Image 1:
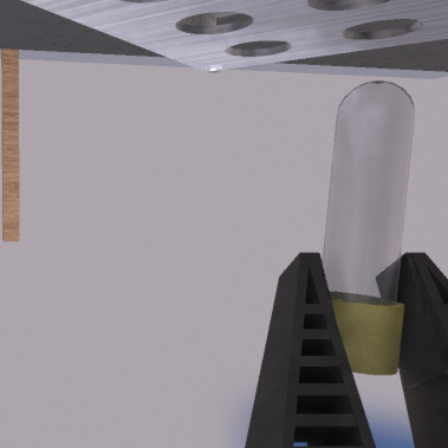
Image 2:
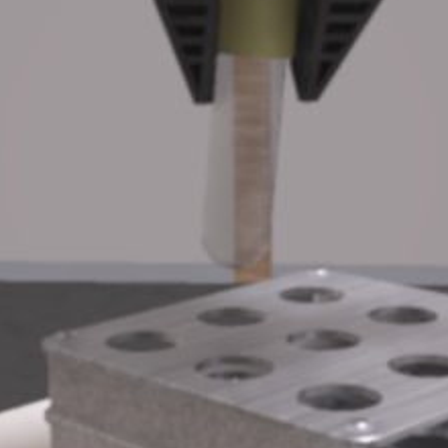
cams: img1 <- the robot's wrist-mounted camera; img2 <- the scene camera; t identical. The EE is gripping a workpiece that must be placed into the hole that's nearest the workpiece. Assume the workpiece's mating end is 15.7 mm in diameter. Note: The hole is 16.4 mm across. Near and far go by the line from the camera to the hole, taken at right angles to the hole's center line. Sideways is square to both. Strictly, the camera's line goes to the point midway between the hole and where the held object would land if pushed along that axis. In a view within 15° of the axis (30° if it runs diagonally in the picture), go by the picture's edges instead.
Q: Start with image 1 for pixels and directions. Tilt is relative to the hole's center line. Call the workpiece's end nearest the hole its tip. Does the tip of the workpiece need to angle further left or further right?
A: Further left

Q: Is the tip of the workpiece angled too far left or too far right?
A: Too far right

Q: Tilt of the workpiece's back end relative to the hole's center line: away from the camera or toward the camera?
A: Toward

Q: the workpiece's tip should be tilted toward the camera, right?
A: yes
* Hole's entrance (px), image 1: (380, 30)
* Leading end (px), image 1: (378, 82)
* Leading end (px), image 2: (233, 267)
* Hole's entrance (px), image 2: (232, 316)
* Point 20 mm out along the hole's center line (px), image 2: (231, 231)
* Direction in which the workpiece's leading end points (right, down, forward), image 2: [-0.08, 0.98, 0.17]
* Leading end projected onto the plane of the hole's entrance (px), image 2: (233, 316)
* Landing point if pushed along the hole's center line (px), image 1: (379, 30)

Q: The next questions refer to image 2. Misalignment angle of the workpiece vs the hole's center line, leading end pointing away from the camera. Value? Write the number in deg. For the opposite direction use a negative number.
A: 1

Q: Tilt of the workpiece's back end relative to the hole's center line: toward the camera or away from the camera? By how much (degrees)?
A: 1° toward
